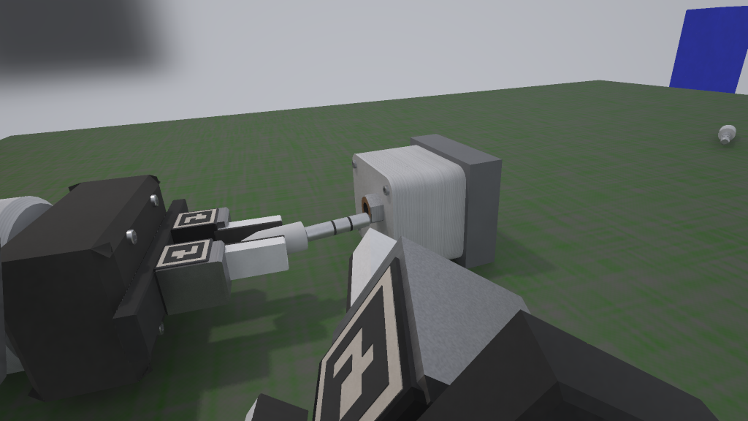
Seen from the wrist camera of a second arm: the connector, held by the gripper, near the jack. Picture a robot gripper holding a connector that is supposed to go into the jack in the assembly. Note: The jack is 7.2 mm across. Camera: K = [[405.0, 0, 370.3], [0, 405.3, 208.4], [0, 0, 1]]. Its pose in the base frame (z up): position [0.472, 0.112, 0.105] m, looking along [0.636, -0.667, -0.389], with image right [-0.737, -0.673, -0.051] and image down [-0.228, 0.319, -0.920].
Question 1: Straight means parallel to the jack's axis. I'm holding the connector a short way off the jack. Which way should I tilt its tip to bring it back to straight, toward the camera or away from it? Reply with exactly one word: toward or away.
toward
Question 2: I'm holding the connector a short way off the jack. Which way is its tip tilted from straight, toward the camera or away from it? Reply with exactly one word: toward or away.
away
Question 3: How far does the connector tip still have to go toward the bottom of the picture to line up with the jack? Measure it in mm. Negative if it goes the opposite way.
-4
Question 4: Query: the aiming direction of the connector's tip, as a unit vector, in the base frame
[-0.37, -0.93, 0.00]
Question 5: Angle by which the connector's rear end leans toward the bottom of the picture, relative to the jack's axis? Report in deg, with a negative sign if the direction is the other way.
3
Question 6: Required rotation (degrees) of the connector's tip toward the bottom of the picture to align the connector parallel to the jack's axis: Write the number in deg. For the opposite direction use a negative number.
3
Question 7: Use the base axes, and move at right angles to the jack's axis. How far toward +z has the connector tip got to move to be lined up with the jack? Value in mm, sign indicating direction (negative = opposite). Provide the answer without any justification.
1
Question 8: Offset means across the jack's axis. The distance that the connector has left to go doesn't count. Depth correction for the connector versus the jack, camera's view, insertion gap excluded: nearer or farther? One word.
farther
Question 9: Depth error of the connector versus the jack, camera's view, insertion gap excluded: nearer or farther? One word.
nearer
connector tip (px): (368, 218)
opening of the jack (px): (366, 209)
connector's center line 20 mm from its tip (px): (326, 229)
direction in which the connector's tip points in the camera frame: [0.90, -0.22, 0.38]
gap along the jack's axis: 2 mm
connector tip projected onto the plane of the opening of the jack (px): (372, 218)
